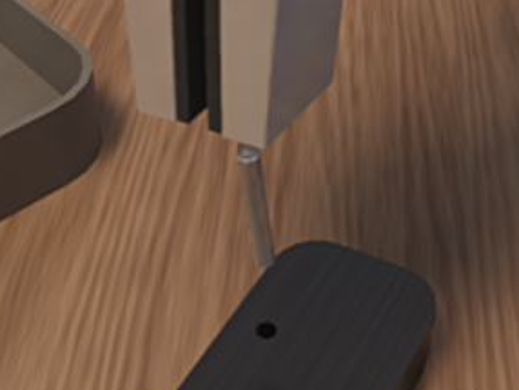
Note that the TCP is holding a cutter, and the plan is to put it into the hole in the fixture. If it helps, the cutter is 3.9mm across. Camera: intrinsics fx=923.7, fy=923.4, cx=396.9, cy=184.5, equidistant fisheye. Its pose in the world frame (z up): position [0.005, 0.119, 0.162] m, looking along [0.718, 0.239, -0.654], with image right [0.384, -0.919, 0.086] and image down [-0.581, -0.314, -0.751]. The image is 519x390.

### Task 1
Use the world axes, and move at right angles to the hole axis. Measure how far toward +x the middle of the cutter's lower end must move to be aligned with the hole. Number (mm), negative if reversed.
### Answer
0.7
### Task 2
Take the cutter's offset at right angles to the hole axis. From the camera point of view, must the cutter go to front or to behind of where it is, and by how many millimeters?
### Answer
To behind, 0.9 mm
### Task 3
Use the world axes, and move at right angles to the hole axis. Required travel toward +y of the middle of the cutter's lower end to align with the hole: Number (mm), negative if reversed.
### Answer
0.5
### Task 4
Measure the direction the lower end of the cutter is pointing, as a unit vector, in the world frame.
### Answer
[0.06, -0.08, -1.00]
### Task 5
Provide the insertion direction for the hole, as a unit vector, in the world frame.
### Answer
[0.00, 0.00, -1.00]
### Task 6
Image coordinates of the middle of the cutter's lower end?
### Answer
(265, 261)
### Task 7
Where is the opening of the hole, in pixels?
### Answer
(266, 330)
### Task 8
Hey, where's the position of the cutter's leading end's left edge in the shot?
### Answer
(254, 262)
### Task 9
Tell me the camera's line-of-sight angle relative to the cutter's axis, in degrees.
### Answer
43.5 degrees
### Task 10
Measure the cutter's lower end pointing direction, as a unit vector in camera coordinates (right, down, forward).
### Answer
[0.01, 0.74, 0.67]
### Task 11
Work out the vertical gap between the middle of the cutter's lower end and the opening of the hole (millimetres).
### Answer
20.9 mm
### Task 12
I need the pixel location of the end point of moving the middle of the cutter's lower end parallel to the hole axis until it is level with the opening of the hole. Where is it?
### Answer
(266, 333)
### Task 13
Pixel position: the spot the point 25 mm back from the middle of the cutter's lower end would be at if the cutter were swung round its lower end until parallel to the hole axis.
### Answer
(263, 156)
